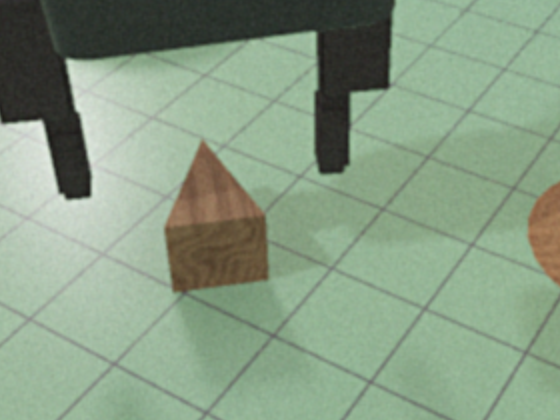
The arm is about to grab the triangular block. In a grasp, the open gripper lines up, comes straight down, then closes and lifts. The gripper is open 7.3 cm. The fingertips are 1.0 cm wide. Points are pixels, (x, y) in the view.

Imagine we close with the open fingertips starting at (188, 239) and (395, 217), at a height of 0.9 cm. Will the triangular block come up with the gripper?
No
